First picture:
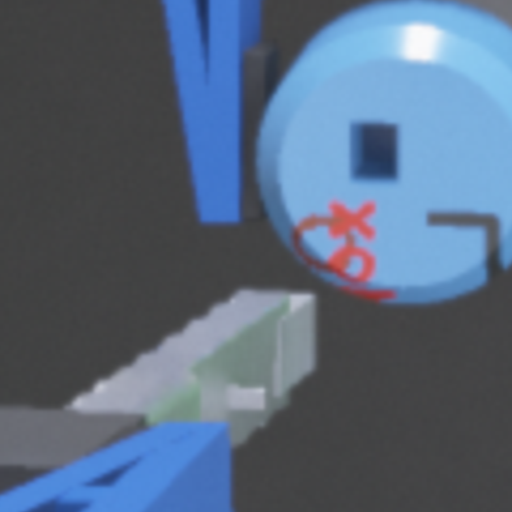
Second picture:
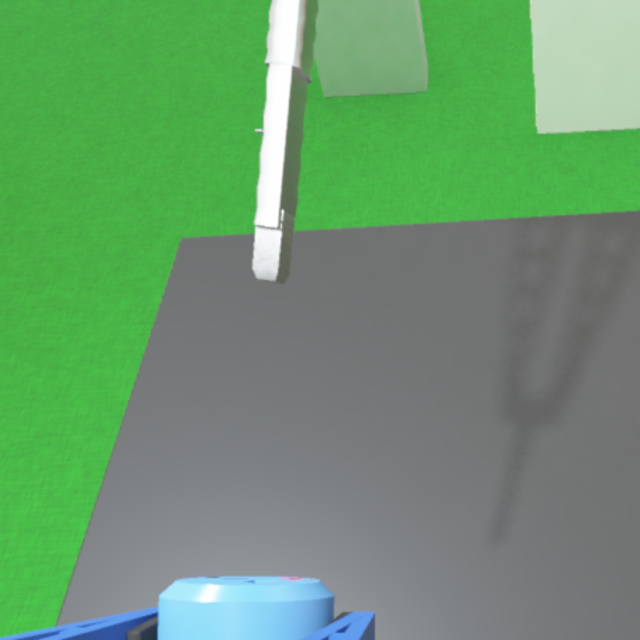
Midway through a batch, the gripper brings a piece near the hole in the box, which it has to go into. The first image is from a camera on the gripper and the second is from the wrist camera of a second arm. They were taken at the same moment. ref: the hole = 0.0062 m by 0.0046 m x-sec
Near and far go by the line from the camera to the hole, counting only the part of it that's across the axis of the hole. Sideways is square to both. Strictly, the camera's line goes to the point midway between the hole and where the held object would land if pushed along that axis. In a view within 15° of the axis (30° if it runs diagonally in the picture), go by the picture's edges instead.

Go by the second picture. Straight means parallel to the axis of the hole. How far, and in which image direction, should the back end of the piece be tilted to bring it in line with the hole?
3° to the left

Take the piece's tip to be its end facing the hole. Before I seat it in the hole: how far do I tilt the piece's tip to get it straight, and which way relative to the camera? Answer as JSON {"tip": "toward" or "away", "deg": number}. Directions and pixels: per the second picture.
{"tip": "toward", "deg": 9}

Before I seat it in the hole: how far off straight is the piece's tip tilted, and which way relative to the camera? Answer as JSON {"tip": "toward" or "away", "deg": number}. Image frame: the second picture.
{"tip": "away", "deg": 9}

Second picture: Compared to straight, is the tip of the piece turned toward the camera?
No
